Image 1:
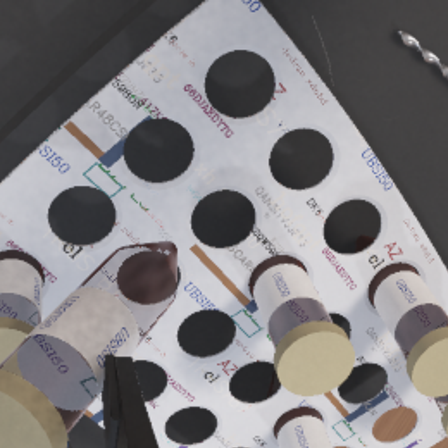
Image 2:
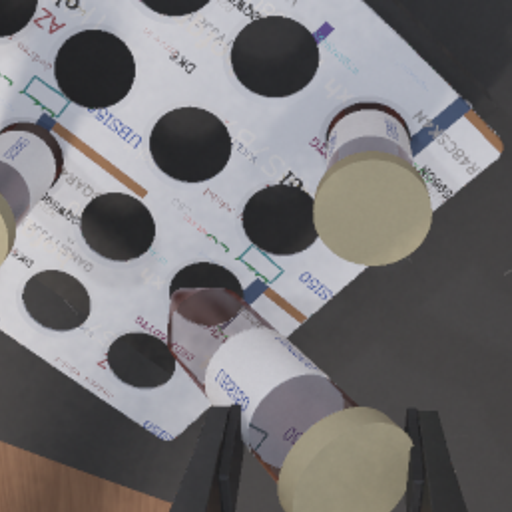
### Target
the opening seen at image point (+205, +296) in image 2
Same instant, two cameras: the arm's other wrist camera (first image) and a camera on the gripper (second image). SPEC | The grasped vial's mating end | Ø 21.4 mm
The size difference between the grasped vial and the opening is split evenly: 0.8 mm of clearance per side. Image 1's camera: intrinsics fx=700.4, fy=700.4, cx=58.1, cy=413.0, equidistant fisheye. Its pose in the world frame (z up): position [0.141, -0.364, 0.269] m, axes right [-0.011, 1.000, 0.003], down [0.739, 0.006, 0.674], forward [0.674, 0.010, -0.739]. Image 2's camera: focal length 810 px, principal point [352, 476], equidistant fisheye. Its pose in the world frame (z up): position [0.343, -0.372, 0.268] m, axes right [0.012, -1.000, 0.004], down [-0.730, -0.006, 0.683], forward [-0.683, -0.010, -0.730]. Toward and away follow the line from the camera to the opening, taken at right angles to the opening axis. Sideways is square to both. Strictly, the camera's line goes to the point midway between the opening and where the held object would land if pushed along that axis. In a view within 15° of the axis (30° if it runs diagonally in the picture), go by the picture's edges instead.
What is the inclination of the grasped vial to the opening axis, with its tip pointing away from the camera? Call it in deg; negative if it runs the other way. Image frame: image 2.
15

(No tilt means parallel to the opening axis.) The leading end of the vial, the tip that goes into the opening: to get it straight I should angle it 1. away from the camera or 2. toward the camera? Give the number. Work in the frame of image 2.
2

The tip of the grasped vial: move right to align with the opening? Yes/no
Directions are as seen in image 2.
yes

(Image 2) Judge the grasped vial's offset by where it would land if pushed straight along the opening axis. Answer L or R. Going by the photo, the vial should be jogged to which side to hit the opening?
R

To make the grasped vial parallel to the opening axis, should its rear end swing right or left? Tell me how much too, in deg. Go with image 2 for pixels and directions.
left, 28°

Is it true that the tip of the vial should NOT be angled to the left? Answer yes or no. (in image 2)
yes

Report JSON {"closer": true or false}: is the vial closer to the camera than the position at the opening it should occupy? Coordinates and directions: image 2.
{"closer": true}

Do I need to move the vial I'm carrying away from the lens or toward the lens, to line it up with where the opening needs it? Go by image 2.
I need to move it away from the lens.
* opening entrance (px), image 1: [159, 152]
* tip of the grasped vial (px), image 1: [169, 248]
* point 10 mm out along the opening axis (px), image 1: [163, 164]
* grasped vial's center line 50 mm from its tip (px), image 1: [85, 341]
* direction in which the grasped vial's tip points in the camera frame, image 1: [0.52, -0.61, 0.60]
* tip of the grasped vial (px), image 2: [179, 298]
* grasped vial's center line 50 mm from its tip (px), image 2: [266, 389]
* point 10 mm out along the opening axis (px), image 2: [200, 314]
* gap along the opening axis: 31.5 mm
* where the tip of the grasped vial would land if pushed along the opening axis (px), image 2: [198, 243]
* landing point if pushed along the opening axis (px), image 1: [156, 203]

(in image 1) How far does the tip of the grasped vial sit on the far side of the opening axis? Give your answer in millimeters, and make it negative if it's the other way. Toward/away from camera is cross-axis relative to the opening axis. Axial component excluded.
17.1

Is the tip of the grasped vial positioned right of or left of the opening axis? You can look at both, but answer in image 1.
left

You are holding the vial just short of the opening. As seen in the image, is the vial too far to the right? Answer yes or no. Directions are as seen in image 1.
No
